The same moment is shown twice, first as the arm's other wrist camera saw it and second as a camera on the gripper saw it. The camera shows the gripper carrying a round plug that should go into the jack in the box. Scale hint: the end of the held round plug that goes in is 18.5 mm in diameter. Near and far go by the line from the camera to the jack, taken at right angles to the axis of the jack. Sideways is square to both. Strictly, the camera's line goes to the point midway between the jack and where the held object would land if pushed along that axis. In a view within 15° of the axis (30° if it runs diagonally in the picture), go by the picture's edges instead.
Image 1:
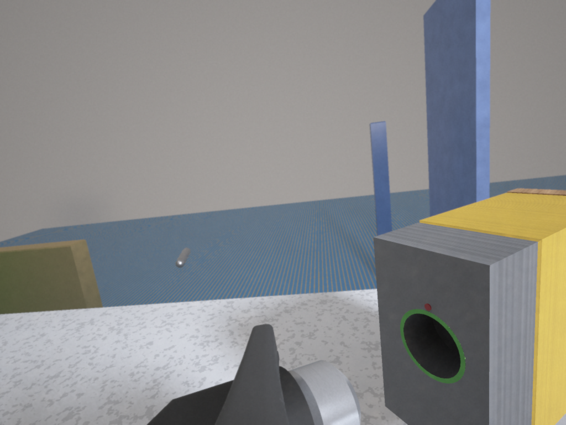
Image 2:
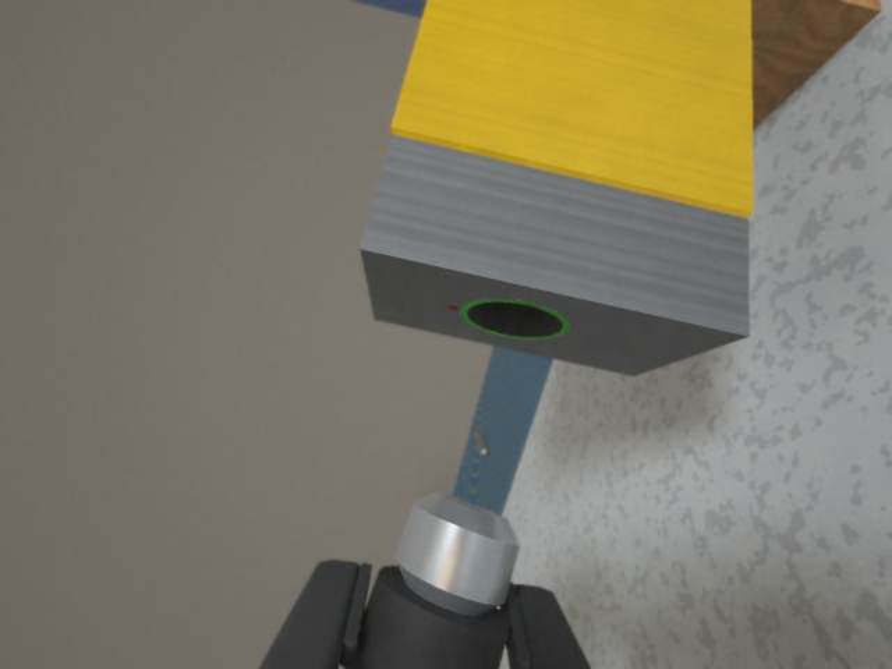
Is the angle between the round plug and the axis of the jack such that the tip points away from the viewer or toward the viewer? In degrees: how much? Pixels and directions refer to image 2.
0.9° away
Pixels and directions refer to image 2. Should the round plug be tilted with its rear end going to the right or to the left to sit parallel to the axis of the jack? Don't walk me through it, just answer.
right
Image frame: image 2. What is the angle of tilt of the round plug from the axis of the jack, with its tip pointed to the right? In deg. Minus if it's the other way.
8.3
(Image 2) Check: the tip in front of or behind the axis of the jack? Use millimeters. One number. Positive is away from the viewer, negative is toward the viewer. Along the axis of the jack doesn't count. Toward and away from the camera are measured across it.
-3.0
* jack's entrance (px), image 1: (429, 345)
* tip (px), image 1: (341, 399)
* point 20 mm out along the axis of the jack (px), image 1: (380, 375)
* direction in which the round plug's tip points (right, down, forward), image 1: [0.87, -0.06, 0.48]
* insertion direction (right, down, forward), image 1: [0.86, -0.20, 0.47]
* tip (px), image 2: (471, 505)
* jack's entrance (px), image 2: (513, 321)
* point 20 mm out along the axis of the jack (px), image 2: (497, 422)
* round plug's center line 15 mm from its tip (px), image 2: (441, 602)
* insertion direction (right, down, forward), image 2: [0.19, -0.94, 0.29]
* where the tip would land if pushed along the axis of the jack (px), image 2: (503, 314)
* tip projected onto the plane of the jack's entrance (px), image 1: (437, 341)
